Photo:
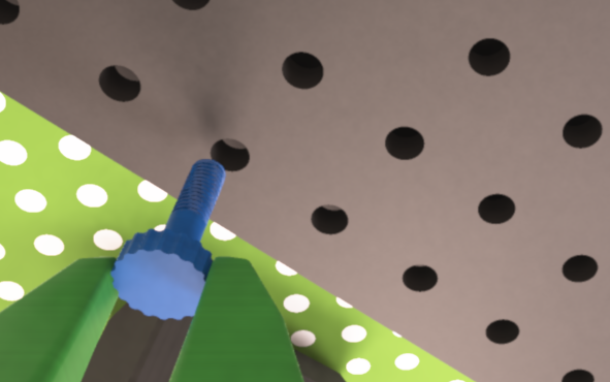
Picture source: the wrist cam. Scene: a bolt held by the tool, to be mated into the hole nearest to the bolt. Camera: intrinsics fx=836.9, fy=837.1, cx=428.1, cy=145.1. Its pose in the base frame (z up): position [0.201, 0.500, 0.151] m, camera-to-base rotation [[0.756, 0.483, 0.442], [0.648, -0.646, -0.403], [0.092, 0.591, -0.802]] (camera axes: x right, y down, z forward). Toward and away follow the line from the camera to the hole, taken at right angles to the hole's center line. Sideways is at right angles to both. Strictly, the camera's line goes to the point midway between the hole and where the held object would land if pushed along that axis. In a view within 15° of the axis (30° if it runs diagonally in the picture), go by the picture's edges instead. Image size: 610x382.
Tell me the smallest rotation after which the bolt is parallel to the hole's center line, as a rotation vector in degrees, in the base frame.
[-5, -1, -1]
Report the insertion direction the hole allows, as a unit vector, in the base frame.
[0.12, 0.00, -0.99]
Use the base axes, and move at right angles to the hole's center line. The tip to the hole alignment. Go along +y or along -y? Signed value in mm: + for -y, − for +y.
-2
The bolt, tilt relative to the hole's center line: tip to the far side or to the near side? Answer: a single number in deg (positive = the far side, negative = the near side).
-5
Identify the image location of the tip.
(209, 171)
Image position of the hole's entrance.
(230, 155)
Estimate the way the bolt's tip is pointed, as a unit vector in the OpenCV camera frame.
[0.05, -0.59, 0.81]
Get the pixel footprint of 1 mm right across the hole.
5.8
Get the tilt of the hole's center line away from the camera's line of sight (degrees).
35
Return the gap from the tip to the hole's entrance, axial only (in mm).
5
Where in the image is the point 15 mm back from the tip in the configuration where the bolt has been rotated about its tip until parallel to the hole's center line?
(187, 224)
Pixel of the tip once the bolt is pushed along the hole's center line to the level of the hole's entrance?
(215, 155)
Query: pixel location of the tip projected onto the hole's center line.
(223, 171)
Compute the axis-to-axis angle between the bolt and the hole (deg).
5
